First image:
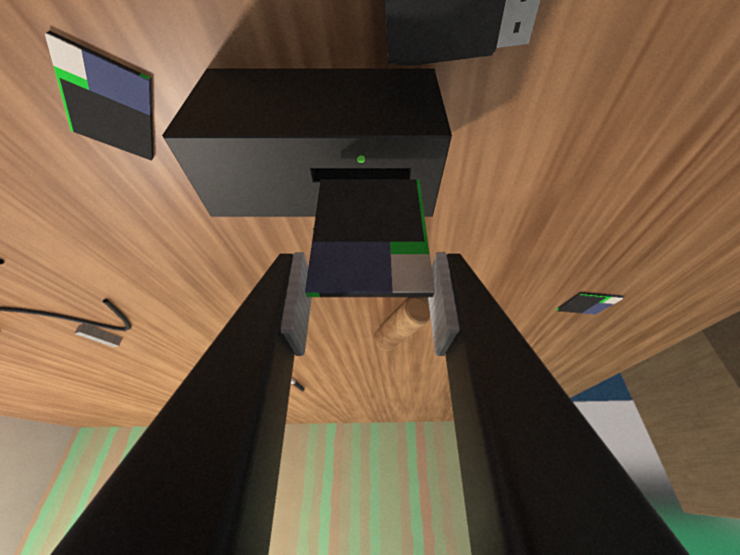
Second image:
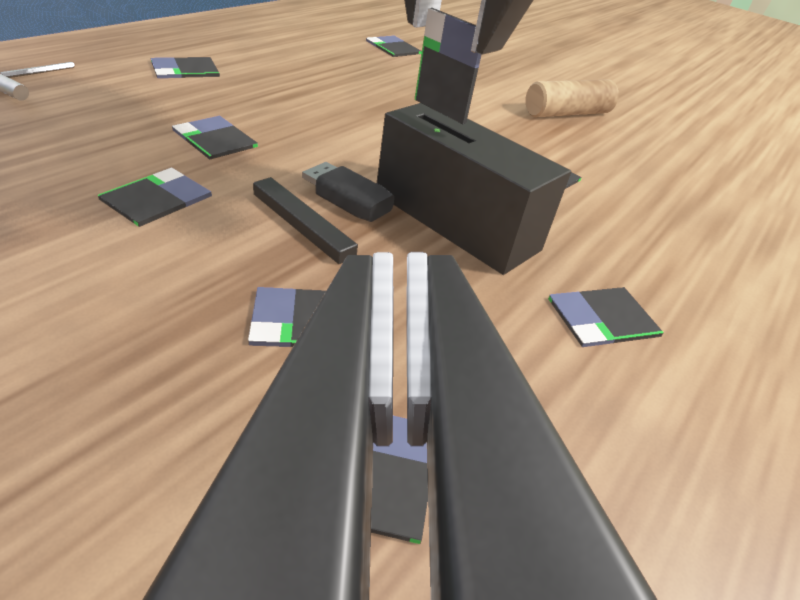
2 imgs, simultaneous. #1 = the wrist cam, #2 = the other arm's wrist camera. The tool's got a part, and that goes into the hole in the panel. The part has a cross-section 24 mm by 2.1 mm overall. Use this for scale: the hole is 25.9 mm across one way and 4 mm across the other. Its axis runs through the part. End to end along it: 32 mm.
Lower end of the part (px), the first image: (369, 182)
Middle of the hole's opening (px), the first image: (361, 175)
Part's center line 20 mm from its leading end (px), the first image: (369, 245)
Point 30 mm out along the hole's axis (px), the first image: (359, 268)
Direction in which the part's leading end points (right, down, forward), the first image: [0.00, -0.83, 0.56]
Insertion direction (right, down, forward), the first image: [0.00, -0.83, 0.56]
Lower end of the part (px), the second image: (439, 111)
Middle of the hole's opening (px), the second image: (445, 127)
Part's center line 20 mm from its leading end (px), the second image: (450, 55)
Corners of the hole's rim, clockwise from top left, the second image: (417, 115), (424, 113), (475, 140), (468, 143)
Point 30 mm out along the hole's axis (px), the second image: (462, 44)
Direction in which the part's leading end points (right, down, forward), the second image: [-0.13, 0.75, 0.65]
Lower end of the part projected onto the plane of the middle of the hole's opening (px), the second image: (436, 127)
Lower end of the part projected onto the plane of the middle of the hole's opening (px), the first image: (369, 167)

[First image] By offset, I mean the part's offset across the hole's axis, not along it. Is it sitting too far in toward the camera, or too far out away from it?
Too far in toward the camera

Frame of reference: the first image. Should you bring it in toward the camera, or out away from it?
Out away from it

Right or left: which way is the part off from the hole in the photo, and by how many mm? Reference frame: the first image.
Right, 2.2 mm

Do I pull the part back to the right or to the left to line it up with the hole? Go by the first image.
left

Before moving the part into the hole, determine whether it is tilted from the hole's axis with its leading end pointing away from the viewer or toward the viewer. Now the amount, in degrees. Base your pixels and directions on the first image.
0°

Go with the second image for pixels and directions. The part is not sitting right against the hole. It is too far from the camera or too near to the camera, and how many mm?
Too near to the camera, by 0.8 mm.
